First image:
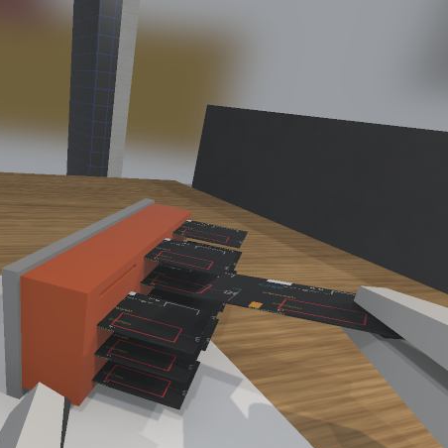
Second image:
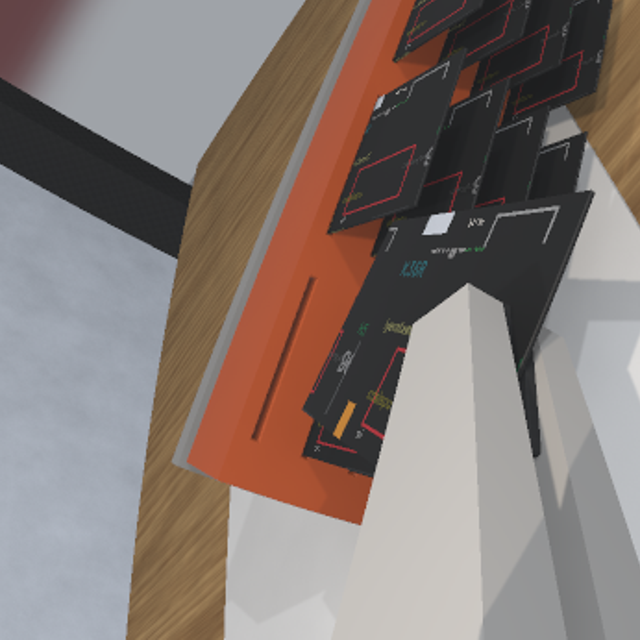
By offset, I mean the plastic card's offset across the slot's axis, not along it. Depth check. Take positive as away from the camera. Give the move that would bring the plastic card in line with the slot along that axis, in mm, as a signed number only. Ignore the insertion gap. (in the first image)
-7.1
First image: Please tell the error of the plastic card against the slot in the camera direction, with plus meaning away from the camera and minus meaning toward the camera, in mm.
+7.1 mm
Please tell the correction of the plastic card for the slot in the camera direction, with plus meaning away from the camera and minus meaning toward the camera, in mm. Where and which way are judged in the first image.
-7.1 mm
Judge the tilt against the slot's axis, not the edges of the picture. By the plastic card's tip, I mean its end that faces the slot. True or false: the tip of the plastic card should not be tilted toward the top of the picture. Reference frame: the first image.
False
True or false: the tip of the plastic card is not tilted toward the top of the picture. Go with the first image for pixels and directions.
True
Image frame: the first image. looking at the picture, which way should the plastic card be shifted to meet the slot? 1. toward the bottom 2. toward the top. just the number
1
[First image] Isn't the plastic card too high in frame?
Yes
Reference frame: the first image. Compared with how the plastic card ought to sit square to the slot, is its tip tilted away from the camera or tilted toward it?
Away from the camera
